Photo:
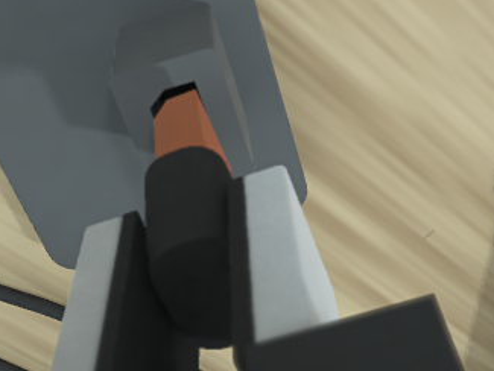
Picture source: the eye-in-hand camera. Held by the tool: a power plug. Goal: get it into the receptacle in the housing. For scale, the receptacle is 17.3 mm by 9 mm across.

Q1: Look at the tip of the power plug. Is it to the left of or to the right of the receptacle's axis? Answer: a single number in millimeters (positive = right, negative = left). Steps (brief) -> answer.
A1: Tip at (190, 137), receptacle at (185, 130)
Gap along the axis ≈ 5.2 mm
Pushed straight in, it lands at (189, 122)
Its miss has a component of 4.8 px right
Scale that way ≈ 5.74 px/mm
Offset = 4.8 / 5.74 = 0.8 mm
Final answer: +0.8
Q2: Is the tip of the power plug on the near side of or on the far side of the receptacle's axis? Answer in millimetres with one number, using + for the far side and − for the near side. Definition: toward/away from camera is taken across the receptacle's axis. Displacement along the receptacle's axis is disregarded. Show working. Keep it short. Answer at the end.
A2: Tip at (190, 137), receptacle at (185, 130)
Gap along the axis ≈ 5.2 mm
Pushed straight in, it lands at (189, 122)
Its miss has a component of 7.3 px to the near side
Scale that way ≈ 5.0 px/mm
Offset = 7.3 / 5.0 = 1.5 mm
Final answer: -1.5
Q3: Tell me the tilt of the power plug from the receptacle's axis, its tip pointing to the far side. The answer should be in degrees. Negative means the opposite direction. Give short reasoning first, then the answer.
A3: If it were straight, the power plug would be seen about 30° from end-on
It's seen about 32° from end-on
Its back end leans 32 - 30 = 2° to the far side, so its tip points to the near side
Final answer: -2
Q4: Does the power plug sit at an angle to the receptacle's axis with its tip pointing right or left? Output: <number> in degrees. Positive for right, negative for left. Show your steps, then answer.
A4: Tip at (190, 137)
30 mm back along its center line: (206, 256)
If it were straight, that would be at (194, 252)
The difference has a component of 11.8 px right
At about 7.54 px/mm, that's 11.8 / 7.54 = 1.6 mm
Its back end leans asin(1.6 / 30) = 3° that way, so its tip points left
Final answer: -3
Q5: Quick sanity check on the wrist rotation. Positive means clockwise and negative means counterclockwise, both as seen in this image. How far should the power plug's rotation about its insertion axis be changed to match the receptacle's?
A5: 4°
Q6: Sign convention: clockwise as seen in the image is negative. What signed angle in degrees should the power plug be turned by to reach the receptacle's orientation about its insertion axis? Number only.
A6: -4
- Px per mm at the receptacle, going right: 5.7
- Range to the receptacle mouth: 12.7 cm
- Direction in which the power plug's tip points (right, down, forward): [-0.10, -0.53, 0.84]
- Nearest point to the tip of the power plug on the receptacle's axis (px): (185, 145)
